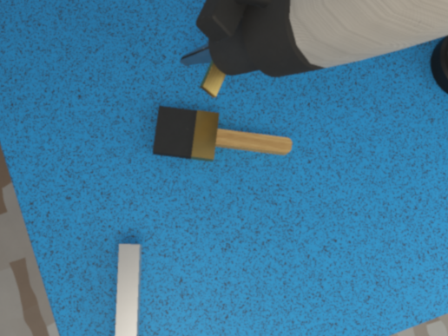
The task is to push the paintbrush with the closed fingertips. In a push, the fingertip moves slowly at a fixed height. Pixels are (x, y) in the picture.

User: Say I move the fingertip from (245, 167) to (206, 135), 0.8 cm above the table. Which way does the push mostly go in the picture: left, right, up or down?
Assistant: left

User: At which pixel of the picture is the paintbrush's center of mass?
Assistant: (208, 136)

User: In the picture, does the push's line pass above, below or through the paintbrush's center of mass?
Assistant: Through it

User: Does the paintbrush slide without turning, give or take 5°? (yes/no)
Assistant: yes
